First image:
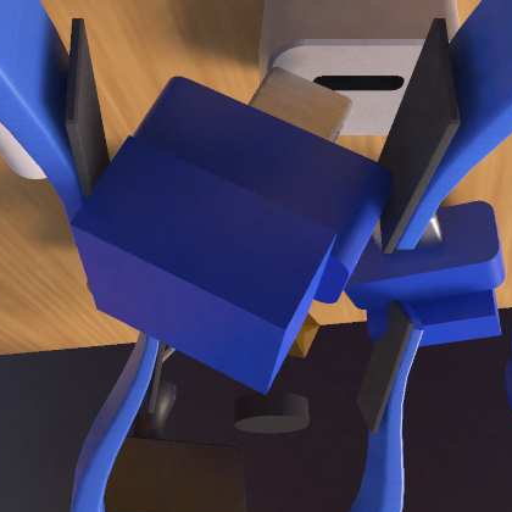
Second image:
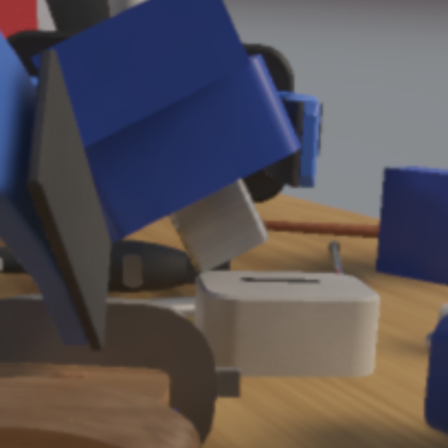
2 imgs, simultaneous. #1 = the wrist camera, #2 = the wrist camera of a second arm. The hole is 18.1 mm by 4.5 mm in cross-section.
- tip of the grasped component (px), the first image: (311, 88)
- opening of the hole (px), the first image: (357, 83)
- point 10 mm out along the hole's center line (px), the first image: (361, 125)
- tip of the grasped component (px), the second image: (233, 256)
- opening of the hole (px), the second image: (280, 280)
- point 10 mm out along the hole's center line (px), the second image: (282, 234)
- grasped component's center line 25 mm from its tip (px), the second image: (181, 149)
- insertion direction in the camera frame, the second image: [-0.05, 0.94, 0.34]
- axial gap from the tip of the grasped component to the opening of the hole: 4.5 mm
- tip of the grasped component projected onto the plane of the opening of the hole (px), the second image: (232, 276)
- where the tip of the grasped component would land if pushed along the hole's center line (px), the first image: (310, 69)

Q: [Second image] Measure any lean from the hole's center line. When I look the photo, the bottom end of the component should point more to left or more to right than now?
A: left

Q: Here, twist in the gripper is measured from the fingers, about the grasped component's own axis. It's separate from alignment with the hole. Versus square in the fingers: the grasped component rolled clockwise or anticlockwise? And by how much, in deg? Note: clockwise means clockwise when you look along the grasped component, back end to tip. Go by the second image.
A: 0.1° anticlockwise

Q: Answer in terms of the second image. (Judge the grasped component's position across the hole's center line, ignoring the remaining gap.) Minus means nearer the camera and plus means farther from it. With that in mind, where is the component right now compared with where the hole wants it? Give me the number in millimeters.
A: +2.4 mm

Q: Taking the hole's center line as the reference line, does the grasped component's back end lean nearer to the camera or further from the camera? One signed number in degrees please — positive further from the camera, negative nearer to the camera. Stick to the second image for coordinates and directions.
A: -5.3

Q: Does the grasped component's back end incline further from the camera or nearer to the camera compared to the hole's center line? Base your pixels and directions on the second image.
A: nearer
